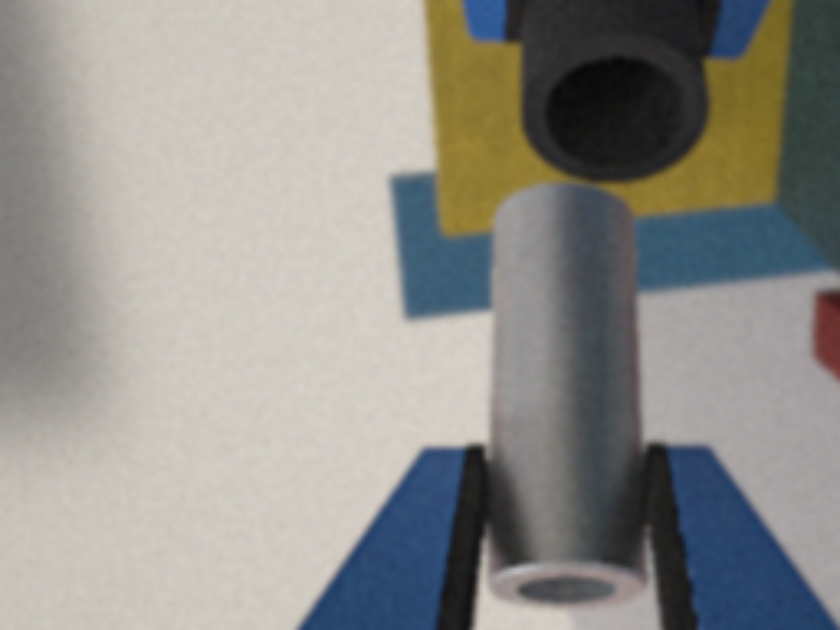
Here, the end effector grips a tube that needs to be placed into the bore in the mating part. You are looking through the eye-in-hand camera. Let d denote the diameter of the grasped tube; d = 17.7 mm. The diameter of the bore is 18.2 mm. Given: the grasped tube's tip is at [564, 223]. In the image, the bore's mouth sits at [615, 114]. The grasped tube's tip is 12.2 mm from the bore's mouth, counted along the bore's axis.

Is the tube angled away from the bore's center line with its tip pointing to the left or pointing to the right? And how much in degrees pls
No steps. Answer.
1° right

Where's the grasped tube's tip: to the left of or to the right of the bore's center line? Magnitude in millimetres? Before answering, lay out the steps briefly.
Tip at [564, 223], bore at [615, 114]
Gap along the axis ≈ 12.2 mm
Pushed straight in, it lands at [562, 157]
Its miss has a component of 54.8 px to the left
Scale that way ≈ 7.66 px/mm
Offset = 54.8 / 7.66 = 7.2 mm
So: 7.2 mm left

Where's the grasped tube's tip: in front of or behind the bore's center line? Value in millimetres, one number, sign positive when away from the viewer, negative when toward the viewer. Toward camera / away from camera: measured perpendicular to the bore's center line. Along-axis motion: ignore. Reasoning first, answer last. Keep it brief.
Tip at [564, 223], bore at [615, 114]
Gap along the axis ≈ 12.2 mm
Pushed straight in, it lands at [562, 157]
Its miss has a component of 40.4 px away from the viewer
Scale that way ≈ 5.87 px/mm
Offset = 40.4 / 5.87 = 6.9 mm
So: 6.9

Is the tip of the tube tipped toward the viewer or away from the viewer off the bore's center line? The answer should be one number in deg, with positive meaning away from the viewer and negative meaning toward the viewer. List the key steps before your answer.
Tip at [564, 223]
30 mm back along its center line: [566, 443]
If it were straight, that would be at [569, 417]
The difference has a component of 30.9 px away from the viewer
At about 5.09 px/mm, that's 30.9 / 5.09 = 6.1 mm
Its back end leans asin(6.1 / 30) = 12° that way, so its tip points toward the viewer
So: -12

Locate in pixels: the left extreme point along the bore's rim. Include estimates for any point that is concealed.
[544, 118]

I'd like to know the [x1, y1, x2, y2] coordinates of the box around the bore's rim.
[544, 56, 685, 167]

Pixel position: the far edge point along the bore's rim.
[616, 167]

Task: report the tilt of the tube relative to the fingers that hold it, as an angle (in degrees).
40

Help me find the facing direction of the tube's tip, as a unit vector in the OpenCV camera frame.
[-0.01, -0.89, 0.46]

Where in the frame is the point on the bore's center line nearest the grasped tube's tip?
[620, 179]

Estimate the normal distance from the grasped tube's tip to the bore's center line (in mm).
9.9
